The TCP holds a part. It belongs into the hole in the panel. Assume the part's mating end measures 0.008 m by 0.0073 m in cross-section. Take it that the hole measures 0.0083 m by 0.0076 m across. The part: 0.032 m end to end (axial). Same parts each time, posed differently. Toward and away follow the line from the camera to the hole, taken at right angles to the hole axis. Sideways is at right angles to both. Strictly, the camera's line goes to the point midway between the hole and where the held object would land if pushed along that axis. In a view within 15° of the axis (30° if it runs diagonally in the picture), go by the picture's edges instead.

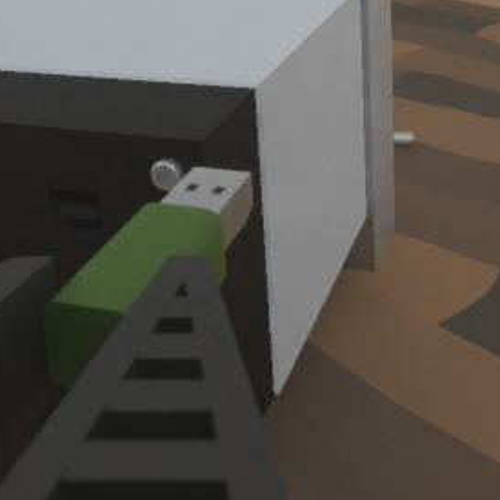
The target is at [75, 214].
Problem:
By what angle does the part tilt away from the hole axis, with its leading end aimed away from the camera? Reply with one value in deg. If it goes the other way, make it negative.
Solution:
0.0
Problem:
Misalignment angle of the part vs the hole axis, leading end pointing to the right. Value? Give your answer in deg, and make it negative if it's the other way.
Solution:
0.0
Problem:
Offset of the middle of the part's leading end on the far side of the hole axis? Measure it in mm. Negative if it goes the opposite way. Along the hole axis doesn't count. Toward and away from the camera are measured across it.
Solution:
-25.9
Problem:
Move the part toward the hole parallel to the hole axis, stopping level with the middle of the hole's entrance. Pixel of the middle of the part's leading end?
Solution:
[242, 173]

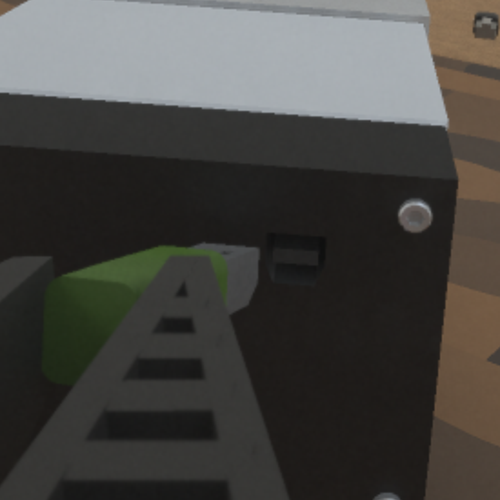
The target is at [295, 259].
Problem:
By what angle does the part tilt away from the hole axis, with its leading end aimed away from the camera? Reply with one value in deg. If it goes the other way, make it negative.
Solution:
15.9
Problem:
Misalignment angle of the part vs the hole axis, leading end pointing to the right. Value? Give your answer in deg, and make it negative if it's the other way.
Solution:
19.7
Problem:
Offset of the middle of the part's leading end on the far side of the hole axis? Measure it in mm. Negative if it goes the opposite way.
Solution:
0.0
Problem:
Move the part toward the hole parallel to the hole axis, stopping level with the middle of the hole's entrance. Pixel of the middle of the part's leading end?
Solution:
[238, 247]

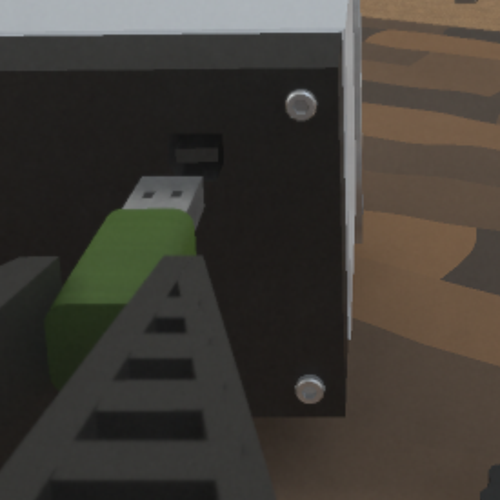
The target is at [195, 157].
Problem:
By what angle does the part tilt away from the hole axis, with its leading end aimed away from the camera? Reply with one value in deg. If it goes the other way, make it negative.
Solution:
0.0
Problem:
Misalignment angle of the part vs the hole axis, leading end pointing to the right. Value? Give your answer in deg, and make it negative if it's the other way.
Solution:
0.0
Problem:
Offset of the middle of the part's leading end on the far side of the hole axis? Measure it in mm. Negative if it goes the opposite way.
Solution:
0.0
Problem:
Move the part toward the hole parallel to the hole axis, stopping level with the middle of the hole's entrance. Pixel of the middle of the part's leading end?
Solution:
[195, 157]

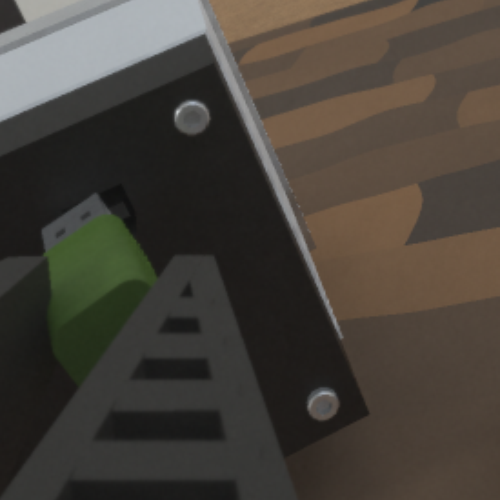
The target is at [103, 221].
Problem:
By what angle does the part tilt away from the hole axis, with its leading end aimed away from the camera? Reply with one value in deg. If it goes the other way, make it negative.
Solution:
5.5
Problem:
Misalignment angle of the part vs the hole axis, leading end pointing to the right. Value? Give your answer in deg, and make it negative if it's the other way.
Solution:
-9.3
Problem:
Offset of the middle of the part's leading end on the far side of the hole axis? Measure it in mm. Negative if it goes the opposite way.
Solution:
1.3
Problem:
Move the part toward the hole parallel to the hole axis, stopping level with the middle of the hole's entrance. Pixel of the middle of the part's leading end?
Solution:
[85, 229]

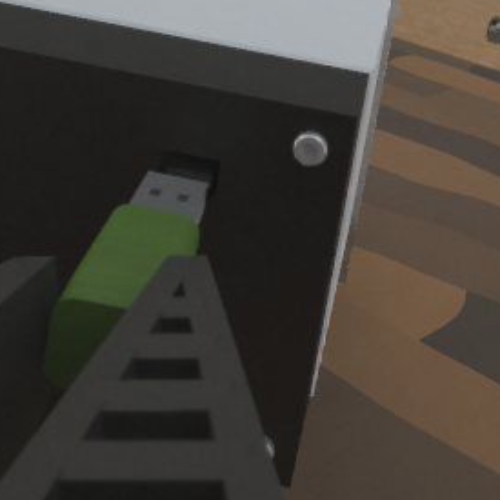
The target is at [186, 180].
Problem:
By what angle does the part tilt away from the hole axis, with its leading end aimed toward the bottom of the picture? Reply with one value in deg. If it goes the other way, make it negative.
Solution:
-0.9
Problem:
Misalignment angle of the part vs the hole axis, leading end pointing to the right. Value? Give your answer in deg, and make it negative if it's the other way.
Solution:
-4.4
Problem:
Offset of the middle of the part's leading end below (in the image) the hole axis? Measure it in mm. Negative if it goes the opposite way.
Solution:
1.2
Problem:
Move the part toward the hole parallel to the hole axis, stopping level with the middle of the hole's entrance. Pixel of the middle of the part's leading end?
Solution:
[183, 188]

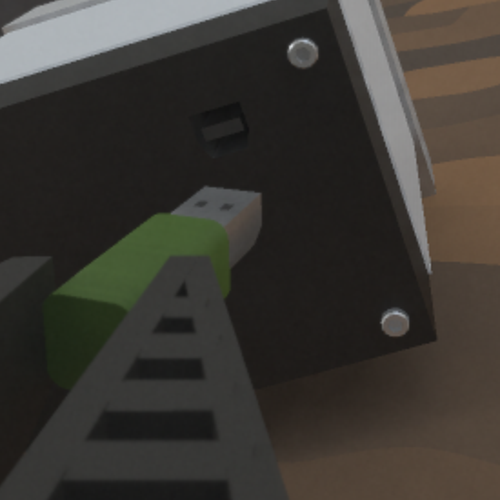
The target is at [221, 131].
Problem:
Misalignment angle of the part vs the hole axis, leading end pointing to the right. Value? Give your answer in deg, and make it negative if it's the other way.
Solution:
16.5
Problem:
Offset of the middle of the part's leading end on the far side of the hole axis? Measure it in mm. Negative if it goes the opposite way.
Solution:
1.5
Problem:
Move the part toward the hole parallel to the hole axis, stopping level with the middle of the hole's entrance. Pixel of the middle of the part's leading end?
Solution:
[254, 153]

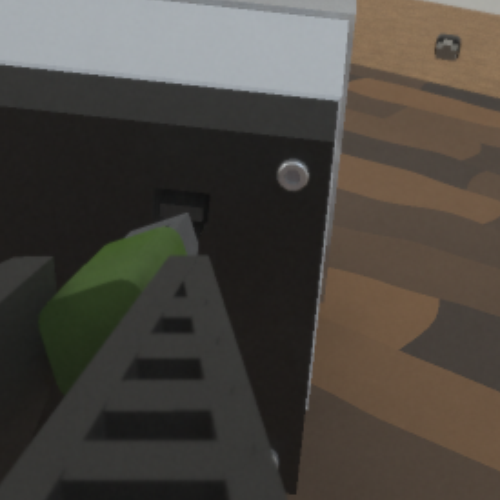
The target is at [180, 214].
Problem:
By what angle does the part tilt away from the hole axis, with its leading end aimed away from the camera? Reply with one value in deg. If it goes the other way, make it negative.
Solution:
10.4
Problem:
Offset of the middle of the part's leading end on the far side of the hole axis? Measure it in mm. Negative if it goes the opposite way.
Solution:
-1.4
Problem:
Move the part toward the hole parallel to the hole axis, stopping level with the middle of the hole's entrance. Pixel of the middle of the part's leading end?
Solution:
[187, 208]

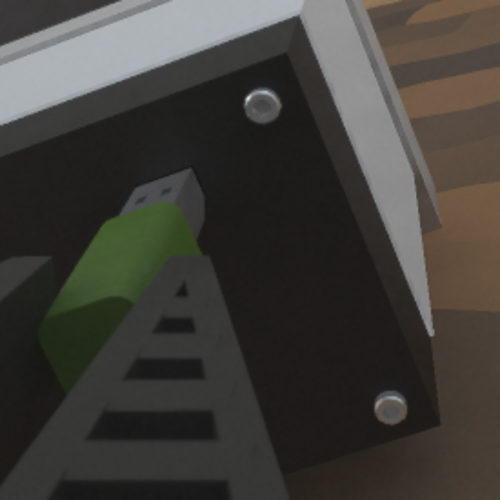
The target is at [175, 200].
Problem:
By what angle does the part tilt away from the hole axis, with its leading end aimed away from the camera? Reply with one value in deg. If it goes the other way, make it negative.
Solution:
-0.2
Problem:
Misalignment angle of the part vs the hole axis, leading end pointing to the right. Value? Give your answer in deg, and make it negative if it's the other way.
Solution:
0.2
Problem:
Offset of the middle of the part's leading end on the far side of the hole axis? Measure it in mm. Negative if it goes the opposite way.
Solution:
0.0
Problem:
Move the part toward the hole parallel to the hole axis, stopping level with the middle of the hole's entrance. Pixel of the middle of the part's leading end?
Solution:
[175, 200]
